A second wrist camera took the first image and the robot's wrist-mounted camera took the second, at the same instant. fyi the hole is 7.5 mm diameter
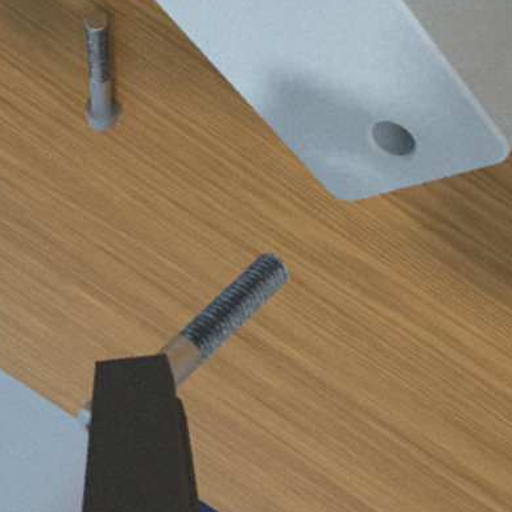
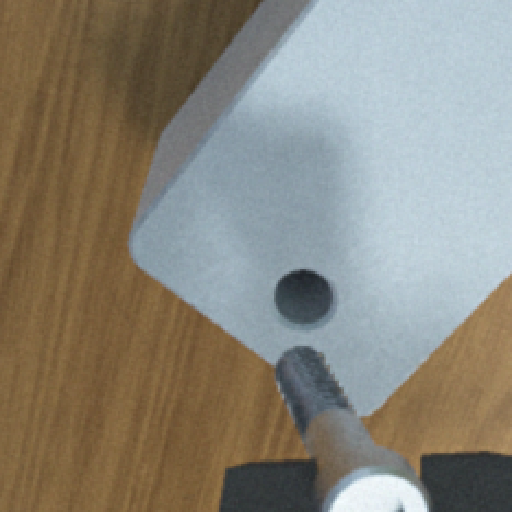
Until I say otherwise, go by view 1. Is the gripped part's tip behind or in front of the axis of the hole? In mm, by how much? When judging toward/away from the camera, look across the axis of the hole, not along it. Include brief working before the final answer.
View 1: leading end at (275, 266), hole at (391, 141)
View 2: leading end at (301, 371), hole at (303, 299)
Let g be the gap along the axis, d the offset away from view 1's camera, and s the offset to the right in view 1
s ≈ -4.9 mm
In view 1 it looks 23.4 mm out along the axis: 0.81 g + 0.59 d + 0.01 s = 23.4
In view 2 it looks 0.1 mm across the axis (right is positive): -0.99 d - 0.17 s = 0.1
Solving: g = 28.4 mm, d = 0.7 mm
Final answer: Behind, 0.7 mm
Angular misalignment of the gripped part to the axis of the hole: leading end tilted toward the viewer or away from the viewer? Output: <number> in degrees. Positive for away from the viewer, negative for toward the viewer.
8
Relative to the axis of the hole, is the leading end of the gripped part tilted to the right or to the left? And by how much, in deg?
Right, 12°
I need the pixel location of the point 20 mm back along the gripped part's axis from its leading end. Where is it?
(190, 348)
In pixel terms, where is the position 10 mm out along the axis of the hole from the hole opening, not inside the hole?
(361, 189)
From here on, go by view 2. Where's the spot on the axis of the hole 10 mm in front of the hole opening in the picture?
(301, 335)
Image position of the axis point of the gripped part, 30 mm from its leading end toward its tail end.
(355, 476)
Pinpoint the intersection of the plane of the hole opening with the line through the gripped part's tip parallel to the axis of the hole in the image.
(305, 262)
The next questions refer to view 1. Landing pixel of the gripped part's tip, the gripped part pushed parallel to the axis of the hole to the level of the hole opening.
(363, 128)
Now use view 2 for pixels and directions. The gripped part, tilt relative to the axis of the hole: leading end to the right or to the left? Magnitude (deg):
Left, 10°
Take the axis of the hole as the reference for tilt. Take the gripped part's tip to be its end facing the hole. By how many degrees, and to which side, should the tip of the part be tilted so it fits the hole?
10° to the right
